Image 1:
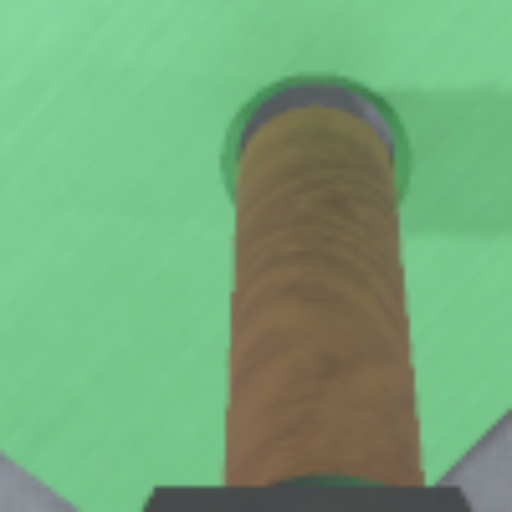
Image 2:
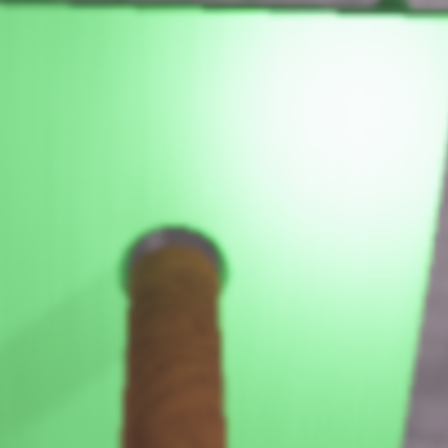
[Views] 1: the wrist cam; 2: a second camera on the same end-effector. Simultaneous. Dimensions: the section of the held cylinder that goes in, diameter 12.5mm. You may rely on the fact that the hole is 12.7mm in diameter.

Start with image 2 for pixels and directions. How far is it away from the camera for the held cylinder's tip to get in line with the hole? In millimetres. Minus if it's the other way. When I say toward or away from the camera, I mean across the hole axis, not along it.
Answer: +0.1
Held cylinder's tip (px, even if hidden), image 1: (315, 176)
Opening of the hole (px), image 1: (316, 163)
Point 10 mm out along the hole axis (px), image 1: (317, 211)
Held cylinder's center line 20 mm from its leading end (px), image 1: (318, 281)
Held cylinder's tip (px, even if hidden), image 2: (174, 283)
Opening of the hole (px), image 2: (173, 273)
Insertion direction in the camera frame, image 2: [-0.01, -0.54, 0.84]
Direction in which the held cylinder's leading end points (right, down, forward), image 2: [0.00, -0.54, 0.84]
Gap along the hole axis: 2.8 mm
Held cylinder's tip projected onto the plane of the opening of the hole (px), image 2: (174, 273)
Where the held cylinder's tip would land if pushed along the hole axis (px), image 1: (315, 163)
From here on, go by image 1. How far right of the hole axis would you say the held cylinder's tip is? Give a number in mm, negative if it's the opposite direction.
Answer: -0.1
